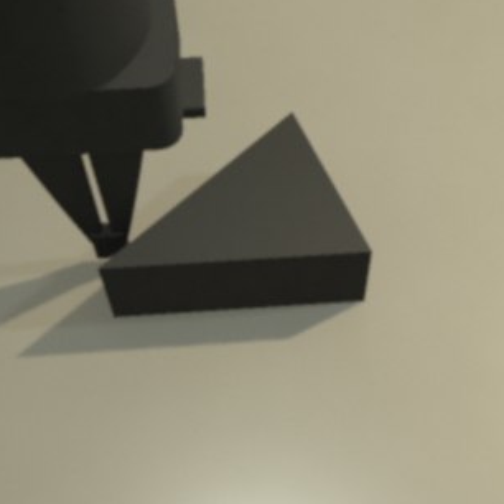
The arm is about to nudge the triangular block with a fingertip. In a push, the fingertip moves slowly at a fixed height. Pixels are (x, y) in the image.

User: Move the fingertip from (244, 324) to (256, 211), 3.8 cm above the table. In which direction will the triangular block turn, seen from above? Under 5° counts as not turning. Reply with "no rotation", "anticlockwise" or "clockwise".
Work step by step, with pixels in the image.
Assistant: In the image, it goes mostly up.
The center of mass is at (256, 235). Projected to the push's height, it's at (256, 215).
The push's line passes through the center of mass.
Pushing up, through the center of mass, slides it with almost no turn.
Answer: no rotation
